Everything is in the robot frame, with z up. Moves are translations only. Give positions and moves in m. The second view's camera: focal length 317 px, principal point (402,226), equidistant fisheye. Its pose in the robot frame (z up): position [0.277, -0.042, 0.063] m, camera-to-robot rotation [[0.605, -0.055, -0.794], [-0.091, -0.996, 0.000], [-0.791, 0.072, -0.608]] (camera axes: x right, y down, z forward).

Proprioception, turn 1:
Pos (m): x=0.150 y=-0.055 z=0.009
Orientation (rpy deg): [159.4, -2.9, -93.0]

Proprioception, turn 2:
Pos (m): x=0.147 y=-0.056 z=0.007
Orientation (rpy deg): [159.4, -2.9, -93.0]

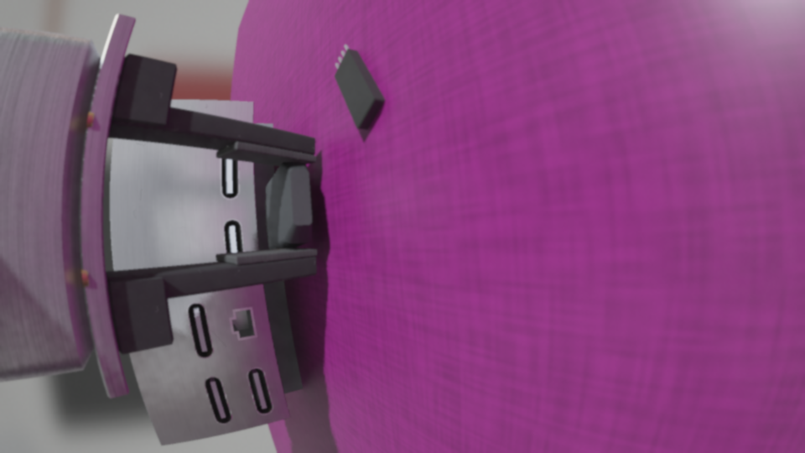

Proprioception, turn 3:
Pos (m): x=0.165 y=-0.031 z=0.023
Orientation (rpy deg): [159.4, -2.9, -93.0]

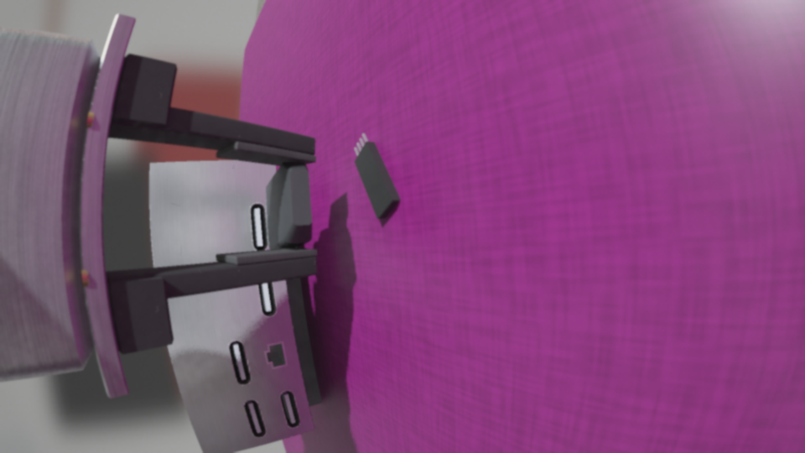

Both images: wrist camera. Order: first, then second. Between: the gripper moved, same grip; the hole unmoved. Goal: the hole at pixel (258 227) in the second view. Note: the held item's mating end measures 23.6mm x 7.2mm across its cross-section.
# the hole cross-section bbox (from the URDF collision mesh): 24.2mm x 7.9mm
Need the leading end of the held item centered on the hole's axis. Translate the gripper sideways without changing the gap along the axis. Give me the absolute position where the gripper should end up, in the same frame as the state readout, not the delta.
x=0.165 y=-0.032 z=0.026
